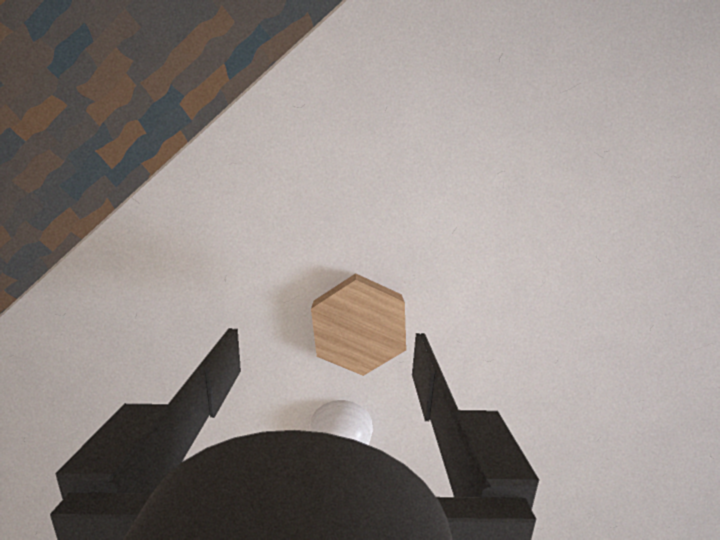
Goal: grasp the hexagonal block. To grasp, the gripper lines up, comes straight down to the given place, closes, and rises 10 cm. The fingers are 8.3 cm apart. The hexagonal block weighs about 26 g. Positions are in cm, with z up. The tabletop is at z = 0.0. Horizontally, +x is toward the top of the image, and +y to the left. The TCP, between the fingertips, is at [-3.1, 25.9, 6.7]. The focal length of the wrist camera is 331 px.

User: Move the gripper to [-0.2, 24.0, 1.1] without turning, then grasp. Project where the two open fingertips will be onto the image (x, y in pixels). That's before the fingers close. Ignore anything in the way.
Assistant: [295, 260] and [430, 264]

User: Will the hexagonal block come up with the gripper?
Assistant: No

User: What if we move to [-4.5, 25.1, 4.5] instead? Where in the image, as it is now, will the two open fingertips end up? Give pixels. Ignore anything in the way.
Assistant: [269, 350] and [418, 354]

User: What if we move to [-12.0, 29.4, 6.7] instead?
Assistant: [192, 494] and [343, 496]

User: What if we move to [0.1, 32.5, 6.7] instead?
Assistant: [82, 286] and [270, 291]

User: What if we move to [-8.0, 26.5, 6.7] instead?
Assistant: [238, 433] and [398, 436]

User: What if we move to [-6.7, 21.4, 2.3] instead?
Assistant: [338, 363] and [467, 366]

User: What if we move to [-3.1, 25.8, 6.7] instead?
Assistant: [241, 349] and [415, 354]

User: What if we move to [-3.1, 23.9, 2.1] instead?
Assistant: [296, 311] and [431, 315]
